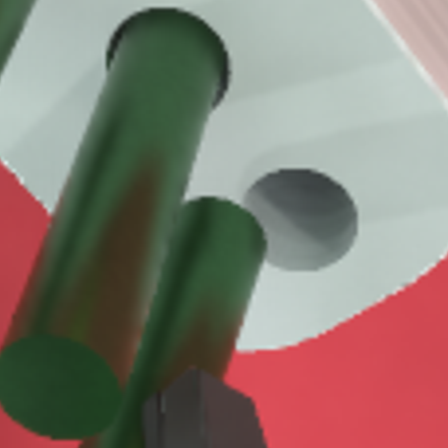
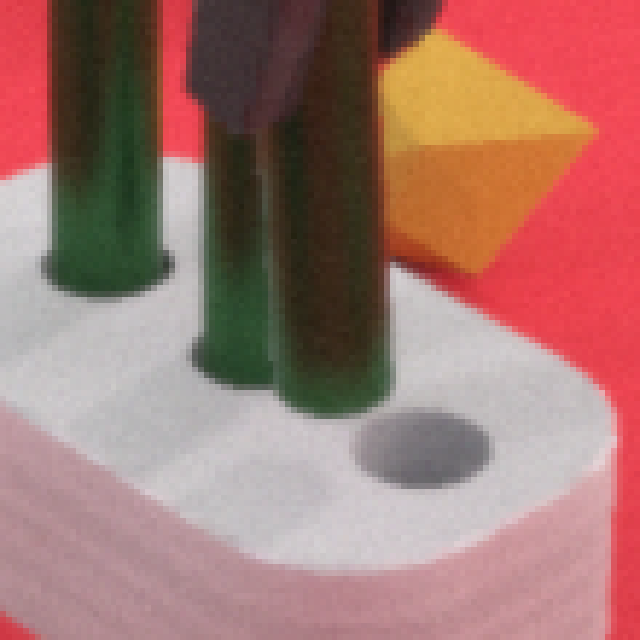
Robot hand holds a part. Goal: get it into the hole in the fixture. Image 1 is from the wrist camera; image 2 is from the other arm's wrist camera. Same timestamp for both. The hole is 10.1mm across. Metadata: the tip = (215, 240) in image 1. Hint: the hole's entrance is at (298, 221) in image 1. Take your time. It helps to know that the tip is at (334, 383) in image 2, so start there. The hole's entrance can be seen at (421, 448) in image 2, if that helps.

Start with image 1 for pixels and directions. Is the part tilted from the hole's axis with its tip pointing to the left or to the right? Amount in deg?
3° right
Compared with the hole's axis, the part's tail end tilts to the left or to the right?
left
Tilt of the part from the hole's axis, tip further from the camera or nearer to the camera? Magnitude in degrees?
3° nearer
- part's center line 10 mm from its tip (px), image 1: (188, 316)
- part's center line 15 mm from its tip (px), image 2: (324, 203)
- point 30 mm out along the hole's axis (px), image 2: (430, 75)
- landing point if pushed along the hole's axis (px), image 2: (333, 444)
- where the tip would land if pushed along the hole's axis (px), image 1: (225, 206)
